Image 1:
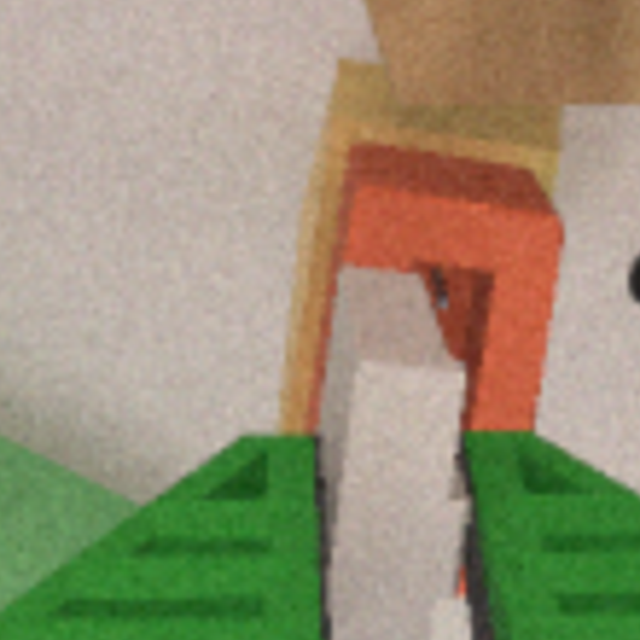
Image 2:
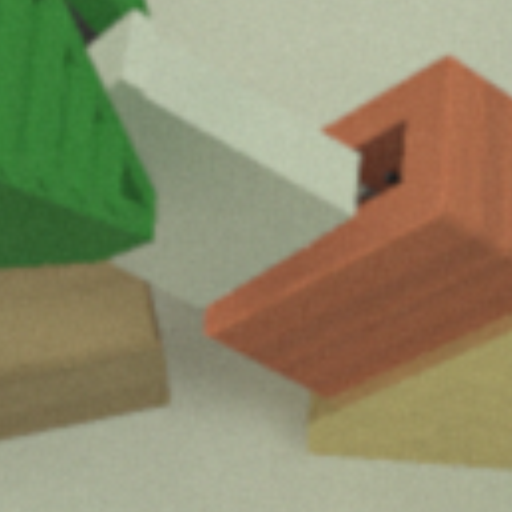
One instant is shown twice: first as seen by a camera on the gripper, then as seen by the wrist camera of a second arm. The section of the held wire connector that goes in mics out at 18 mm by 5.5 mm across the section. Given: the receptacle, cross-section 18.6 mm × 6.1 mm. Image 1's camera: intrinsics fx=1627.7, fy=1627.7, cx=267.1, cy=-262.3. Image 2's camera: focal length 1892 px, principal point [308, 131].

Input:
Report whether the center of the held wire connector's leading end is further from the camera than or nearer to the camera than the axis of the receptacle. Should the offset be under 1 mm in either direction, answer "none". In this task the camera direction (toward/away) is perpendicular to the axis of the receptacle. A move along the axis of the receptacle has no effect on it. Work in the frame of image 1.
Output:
Nearer
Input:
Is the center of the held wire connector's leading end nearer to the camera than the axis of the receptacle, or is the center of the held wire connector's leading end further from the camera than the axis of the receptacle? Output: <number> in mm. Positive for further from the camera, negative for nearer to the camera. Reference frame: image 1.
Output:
-1.9
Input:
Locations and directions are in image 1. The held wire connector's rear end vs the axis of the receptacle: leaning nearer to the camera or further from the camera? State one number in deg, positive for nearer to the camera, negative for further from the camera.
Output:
+2
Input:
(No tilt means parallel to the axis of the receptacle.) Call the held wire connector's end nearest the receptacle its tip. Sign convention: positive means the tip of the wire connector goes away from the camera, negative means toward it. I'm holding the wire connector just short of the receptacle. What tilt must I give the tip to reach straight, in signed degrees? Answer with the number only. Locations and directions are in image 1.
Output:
-2
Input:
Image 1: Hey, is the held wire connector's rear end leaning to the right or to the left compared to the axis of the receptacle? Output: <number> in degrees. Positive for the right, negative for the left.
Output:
+1
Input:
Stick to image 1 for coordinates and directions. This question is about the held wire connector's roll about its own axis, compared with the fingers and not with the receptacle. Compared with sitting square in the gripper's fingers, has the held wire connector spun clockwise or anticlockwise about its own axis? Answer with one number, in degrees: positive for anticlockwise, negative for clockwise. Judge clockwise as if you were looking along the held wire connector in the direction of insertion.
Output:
-9
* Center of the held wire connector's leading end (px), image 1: [362, 401]
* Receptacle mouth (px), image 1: [432, 396]
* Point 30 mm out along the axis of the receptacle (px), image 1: [487, 632]
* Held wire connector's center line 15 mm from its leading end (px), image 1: [379, 495]
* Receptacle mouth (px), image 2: [321, 196]
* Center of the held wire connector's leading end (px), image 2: [281, 235]
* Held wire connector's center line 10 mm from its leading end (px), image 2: [175, 177]
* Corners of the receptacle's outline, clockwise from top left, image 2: [248, 209], [406, 117], [401, 183], [240, 272]
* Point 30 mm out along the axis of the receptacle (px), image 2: [5, 8]
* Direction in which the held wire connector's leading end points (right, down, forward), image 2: [0.77, 0.45, 0.46]
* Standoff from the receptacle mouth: 3.3 mm
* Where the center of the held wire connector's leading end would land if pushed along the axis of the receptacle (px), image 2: [313, 254]
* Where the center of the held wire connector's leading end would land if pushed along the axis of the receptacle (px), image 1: [359, 381]
